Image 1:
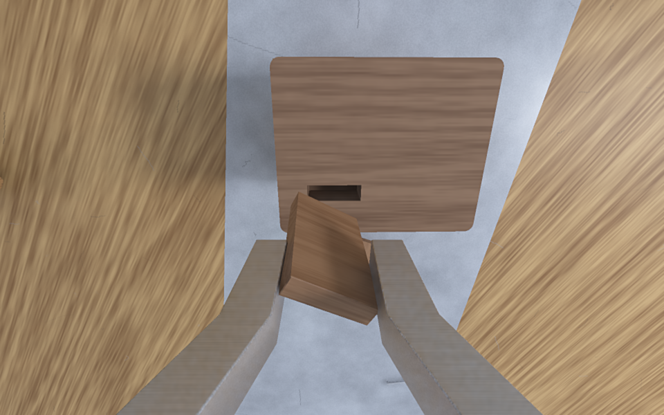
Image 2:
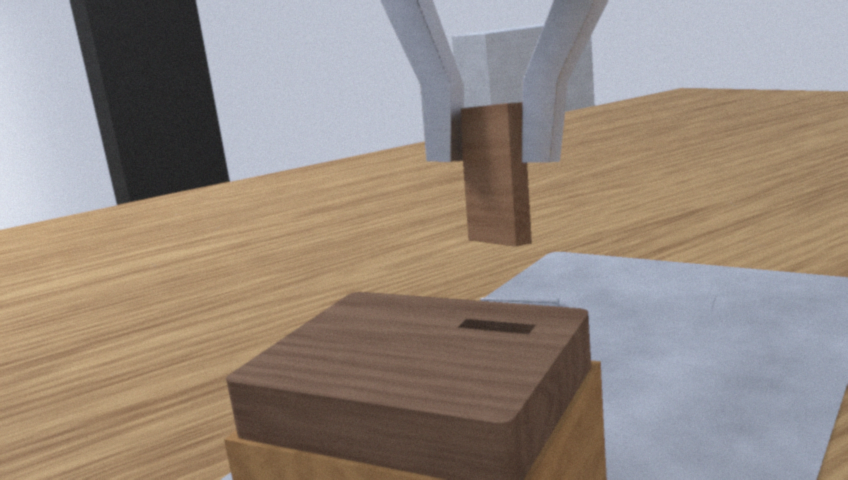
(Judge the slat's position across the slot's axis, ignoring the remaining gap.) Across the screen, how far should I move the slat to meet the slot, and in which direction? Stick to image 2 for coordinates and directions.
3.1 mm to the left
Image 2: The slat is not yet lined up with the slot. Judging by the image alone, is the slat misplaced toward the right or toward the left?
Toward the right
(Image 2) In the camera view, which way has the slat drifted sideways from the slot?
To the right
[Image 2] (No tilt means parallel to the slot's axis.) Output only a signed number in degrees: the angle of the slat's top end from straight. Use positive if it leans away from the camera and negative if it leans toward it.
8.1
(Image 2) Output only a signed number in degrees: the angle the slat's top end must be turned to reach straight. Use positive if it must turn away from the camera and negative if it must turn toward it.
-8.1
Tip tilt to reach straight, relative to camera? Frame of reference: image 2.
8.1° away from the camera.
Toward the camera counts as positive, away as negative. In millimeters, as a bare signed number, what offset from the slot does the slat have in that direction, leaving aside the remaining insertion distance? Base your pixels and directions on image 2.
4.1
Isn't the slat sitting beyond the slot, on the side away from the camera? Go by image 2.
No
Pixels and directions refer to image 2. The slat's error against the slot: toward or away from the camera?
Toward
